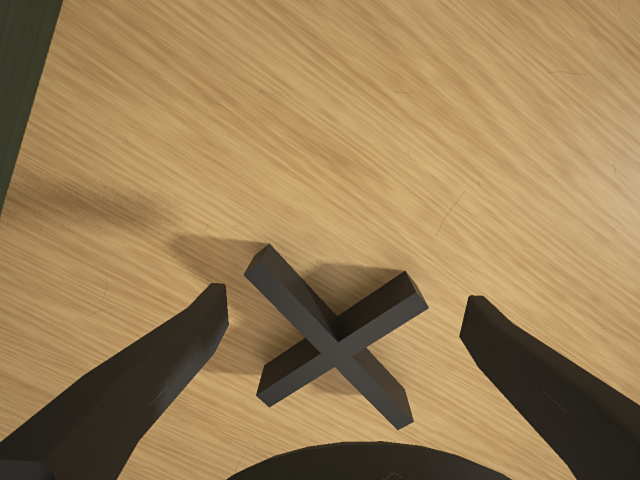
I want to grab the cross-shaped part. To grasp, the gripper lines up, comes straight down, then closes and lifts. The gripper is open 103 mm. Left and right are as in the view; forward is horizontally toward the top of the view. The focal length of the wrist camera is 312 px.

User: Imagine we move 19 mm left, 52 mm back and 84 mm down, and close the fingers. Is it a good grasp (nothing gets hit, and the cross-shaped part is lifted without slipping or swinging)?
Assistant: No

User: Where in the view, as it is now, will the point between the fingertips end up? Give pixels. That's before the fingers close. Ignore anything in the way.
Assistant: (311, 307)
